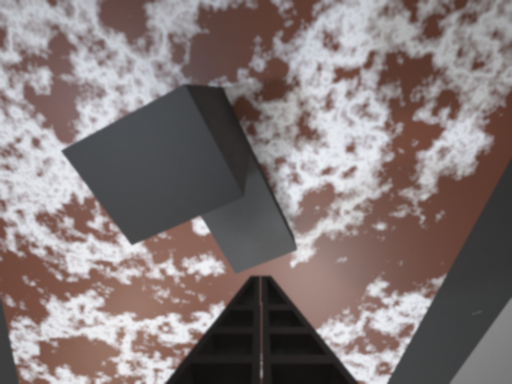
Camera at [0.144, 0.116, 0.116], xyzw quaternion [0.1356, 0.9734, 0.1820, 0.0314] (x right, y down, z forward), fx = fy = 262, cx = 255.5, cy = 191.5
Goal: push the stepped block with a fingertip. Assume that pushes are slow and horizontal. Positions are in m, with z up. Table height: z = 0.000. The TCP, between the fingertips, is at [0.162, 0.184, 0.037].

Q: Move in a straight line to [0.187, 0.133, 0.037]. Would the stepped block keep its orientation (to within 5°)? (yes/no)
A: no
